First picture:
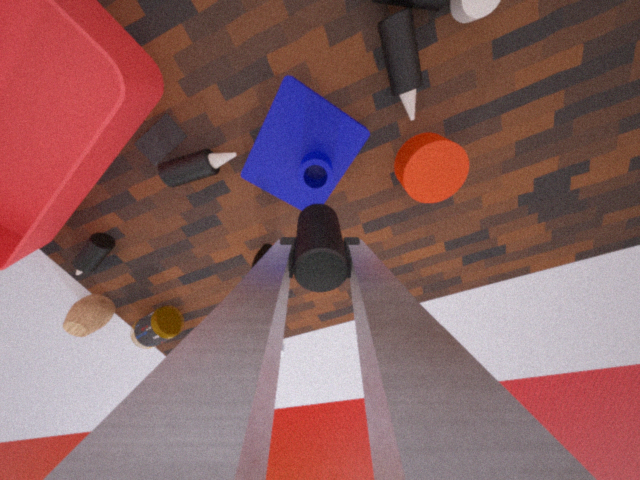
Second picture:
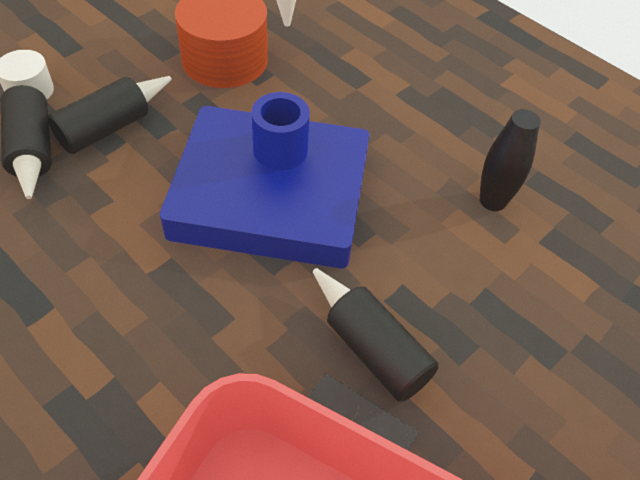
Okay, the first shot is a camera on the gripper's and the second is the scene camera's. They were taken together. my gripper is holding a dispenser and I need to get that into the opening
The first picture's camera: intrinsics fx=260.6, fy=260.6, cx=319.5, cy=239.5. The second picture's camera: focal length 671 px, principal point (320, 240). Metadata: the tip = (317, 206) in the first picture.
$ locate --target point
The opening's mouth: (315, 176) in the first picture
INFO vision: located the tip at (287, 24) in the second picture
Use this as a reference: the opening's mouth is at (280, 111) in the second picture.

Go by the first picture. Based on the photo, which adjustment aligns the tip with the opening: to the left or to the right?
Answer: left
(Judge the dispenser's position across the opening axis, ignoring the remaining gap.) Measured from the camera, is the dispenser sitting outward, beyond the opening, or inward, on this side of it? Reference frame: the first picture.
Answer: Outward
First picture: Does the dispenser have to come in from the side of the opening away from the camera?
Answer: Yes
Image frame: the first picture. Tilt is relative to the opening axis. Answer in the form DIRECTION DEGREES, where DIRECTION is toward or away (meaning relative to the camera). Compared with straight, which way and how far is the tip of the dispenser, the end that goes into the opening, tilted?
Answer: away 2
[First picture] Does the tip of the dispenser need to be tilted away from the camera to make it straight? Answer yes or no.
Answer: no
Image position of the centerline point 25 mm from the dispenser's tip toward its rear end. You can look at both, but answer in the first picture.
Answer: (318, 225)
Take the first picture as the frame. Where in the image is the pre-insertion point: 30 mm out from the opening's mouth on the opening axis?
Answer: (313, 192)
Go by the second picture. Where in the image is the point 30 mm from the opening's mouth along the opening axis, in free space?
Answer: (280, 56)
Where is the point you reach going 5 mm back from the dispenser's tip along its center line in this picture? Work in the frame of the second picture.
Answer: (286, 13)
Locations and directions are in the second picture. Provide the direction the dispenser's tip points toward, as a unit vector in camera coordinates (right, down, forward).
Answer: [-0.01, 0.62, 0.78]
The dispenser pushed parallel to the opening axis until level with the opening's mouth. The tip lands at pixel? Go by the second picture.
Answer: (286, 106)
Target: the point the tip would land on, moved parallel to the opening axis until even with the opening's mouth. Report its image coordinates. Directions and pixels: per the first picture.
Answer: (318, 181)
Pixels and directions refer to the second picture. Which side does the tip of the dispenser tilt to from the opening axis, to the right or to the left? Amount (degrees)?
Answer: 2 degrees right
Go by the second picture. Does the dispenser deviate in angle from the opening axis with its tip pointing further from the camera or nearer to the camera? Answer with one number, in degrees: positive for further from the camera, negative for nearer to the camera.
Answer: -2
